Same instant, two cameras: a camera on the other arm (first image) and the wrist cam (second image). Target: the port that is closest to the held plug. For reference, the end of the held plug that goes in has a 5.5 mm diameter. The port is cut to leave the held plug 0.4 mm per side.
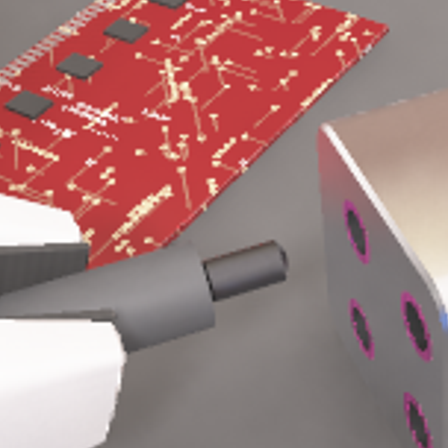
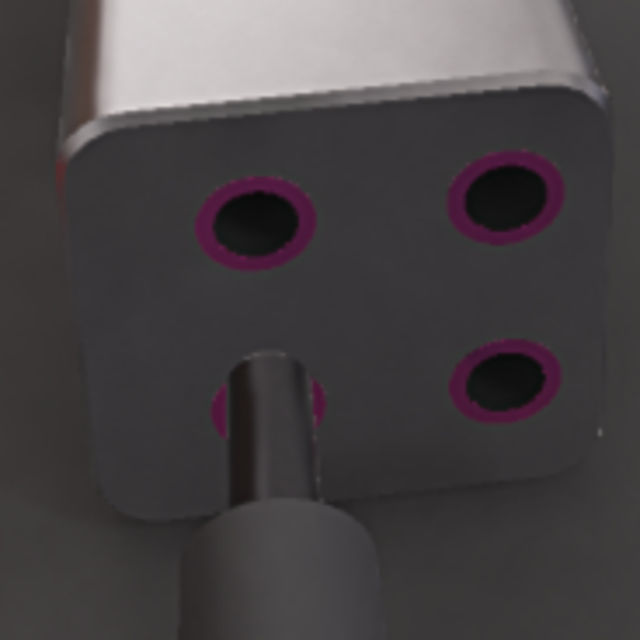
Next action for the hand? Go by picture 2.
Move the held plug 0.7 mm closer to the camera. Then guide it straight in.
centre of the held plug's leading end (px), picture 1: (284,258)
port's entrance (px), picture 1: (356,232)
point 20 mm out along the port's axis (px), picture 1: (210,278)
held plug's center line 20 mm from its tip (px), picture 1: (132,304)
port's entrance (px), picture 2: (256,224)
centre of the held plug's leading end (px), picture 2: (267,372)
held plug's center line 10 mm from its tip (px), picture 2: (277,548)
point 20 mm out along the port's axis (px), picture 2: (281,537)
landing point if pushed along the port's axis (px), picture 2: (256,231)
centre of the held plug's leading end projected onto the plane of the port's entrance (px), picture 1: (356,235)
